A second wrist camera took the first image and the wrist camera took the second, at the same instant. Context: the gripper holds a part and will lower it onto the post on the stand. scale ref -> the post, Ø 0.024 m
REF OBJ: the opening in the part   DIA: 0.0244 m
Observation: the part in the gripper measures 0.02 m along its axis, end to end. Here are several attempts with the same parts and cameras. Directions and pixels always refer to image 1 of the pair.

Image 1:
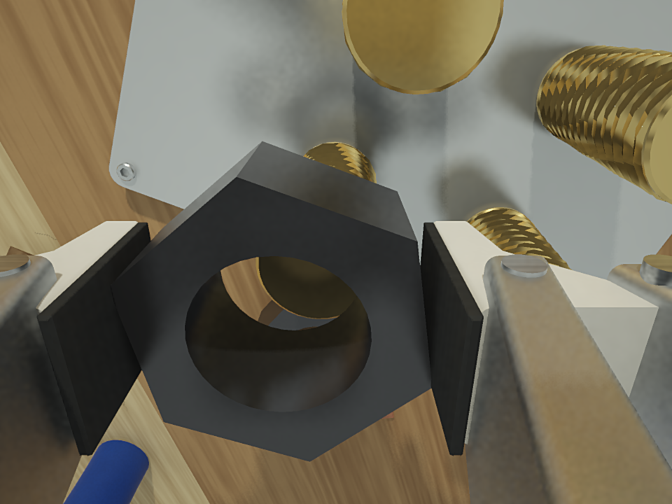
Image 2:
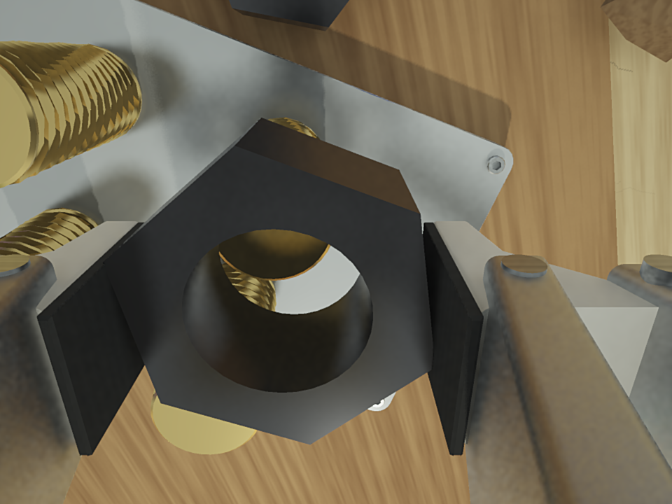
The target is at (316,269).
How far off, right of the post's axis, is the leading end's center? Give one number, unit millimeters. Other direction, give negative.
-4.2

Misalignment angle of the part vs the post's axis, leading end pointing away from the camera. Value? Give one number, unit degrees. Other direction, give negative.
2
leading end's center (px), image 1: (291,270)
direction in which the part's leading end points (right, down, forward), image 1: [0.00, -0.41, 0.91]

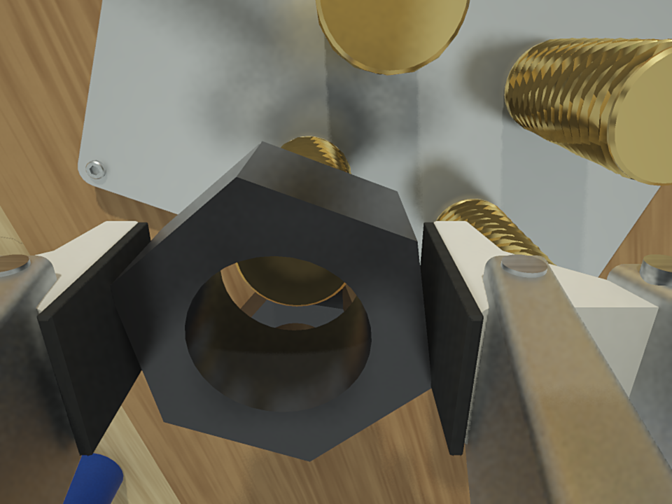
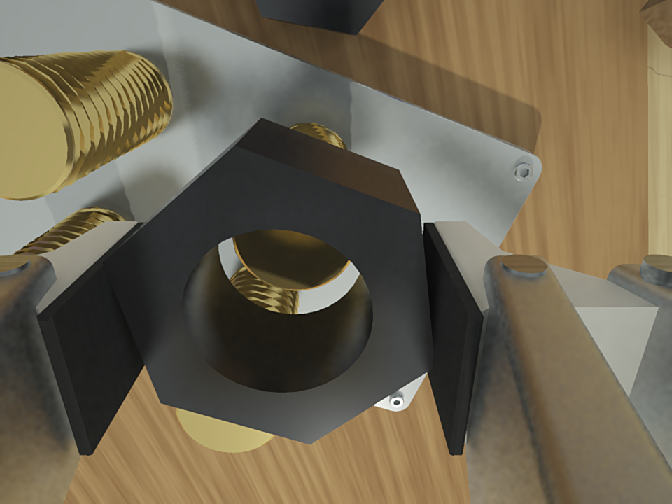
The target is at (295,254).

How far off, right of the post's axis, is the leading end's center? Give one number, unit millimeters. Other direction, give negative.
0.0

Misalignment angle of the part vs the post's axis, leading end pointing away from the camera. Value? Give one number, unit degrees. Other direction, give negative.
0
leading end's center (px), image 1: (291,270)
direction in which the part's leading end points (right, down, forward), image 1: [0.00, -0.41, 0.91]

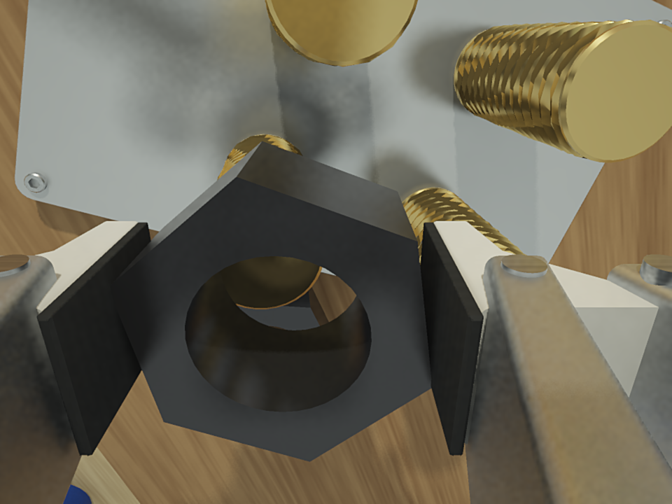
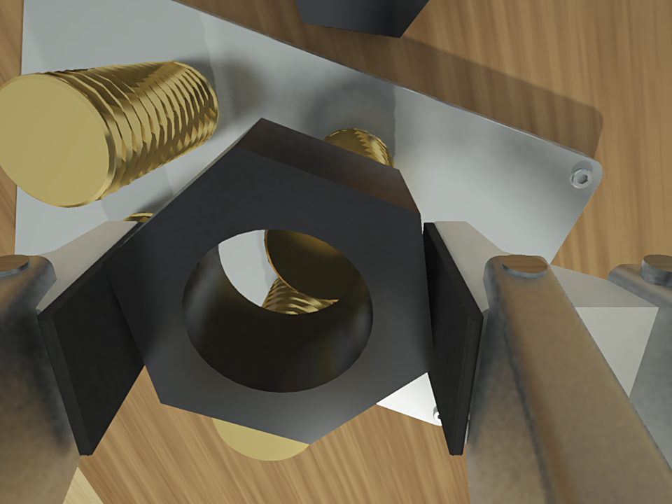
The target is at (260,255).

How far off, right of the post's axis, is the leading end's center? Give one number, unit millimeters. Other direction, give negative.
5.4
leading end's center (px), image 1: (291,270)
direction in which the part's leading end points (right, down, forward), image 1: [0.00, -0.41, 0.91]

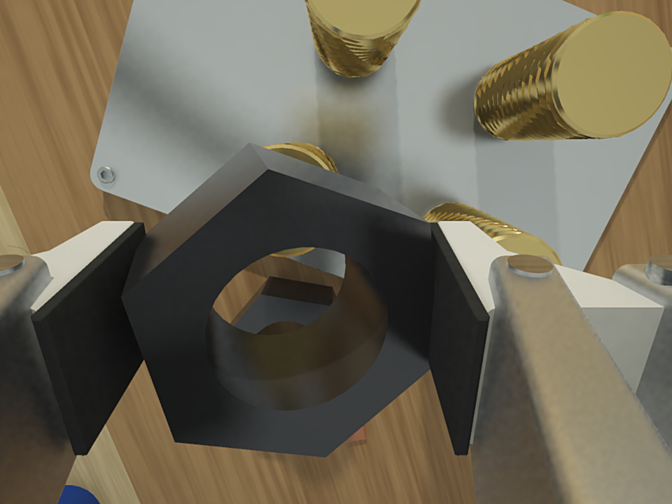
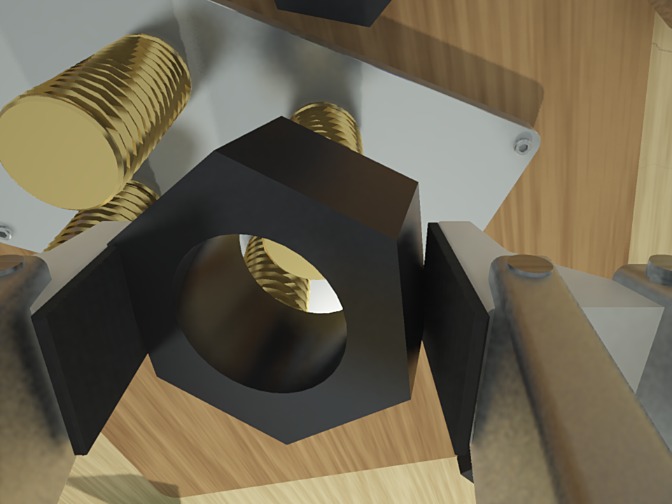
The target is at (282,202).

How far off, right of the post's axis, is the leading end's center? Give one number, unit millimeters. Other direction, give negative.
0.7

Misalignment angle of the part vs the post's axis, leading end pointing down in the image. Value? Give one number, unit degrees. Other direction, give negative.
-8
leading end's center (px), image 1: (276,272)
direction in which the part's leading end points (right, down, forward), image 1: [-0.27, -0.36, 0.89]

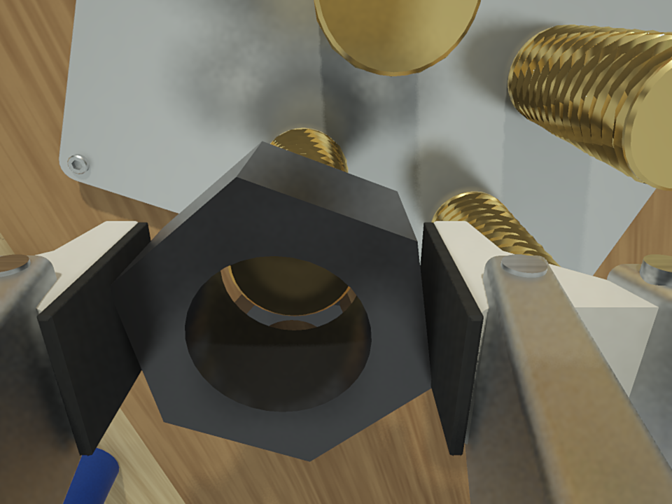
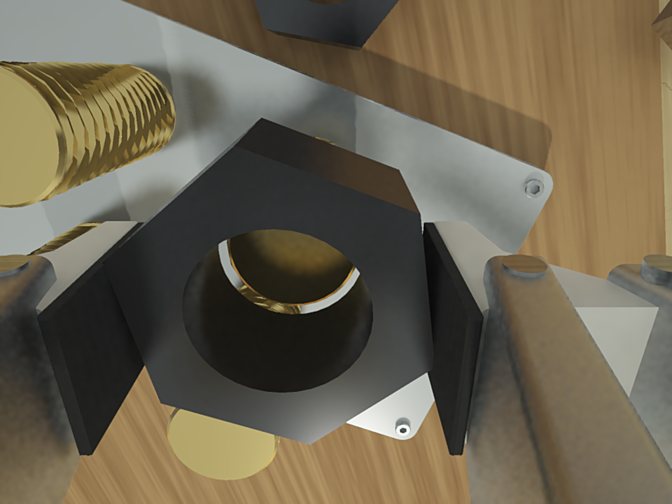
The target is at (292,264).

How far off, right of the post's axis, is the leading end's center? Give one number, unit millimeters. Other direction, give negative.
0.0

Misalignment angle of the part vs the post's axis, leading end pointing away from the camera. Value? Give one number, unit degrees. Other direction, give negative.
3
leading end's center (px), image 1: (291,270)
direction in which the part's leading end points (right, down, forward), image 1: [0.00, -0.41, 0.91]

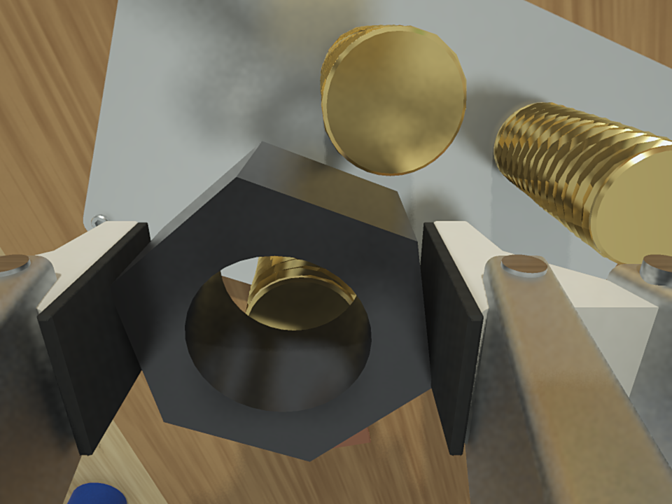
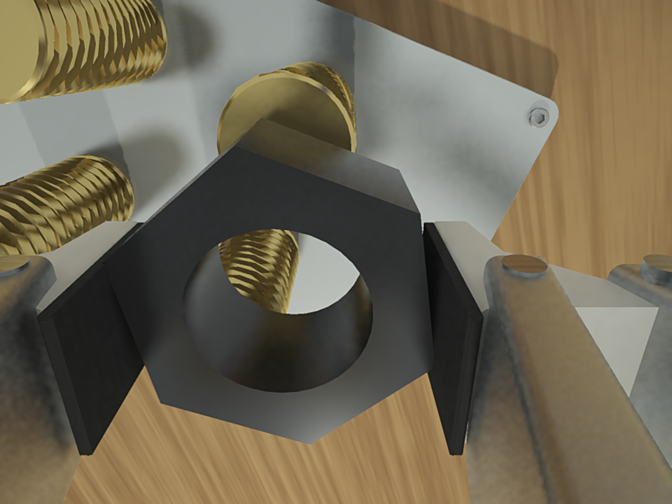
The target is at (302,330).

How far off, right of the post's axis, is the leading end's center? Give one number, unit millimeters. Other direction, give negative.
-2.8

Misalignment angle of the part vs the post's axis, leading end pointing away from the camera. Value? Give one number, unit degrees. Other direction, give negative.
1
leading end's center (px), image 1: (291,270)
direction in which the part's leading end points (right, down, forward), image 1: [0.00, -0.41, 0.91]
